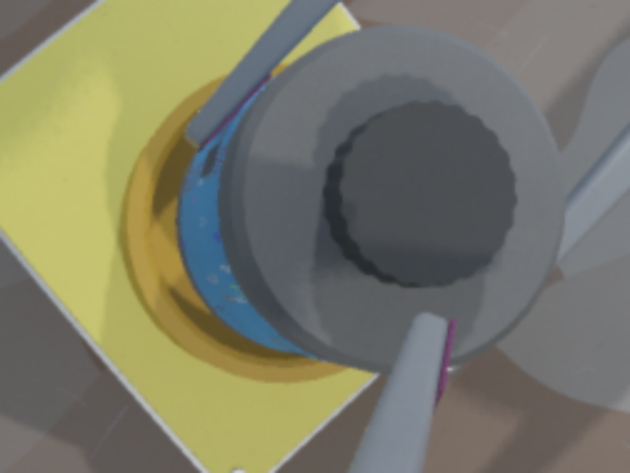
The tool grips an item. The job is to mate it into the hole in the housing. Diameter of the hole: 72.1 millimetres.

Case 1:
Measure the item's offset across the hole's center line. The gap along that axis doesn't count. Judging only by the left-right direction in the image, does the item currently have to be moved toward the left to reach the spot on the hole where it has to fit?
Yes
